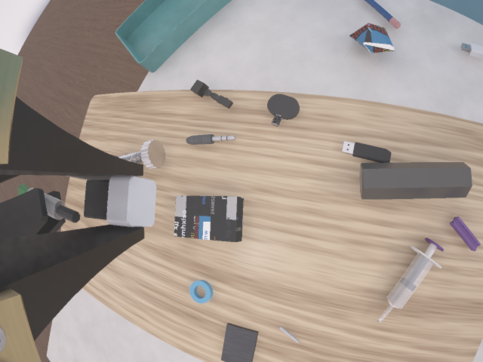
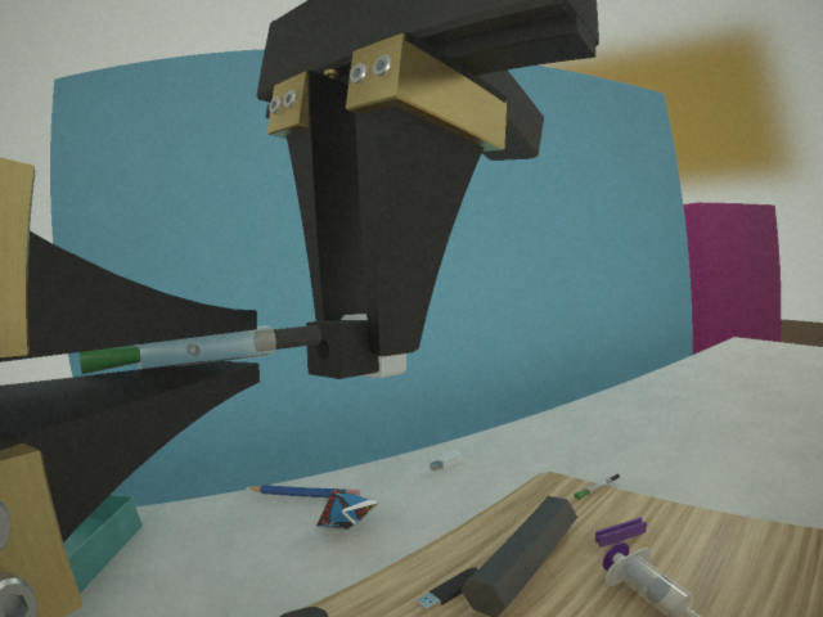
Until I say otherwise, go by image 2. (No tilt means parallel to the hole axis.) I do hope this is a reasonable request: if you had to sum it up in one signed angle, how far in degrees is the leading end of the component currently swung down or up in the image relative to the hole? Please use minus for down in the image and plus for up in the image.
+1.8°
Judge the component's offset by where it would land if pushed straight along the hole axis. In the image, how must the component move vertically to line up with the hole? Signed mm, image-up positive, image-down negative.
-4 mm
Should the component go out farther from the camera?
Yes
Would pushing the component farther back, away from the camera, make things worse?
No
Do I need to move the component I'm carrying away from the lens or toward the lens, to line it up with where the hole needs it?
I need to move it away from the lens.
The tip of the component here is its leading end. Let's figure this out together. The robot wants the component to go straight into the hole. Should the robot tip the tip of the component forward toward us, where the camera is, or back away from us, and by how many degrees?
Back away from us, 10.0 degrees.
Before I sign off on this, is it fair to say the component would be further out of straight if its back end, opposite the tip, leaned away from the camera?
Yes
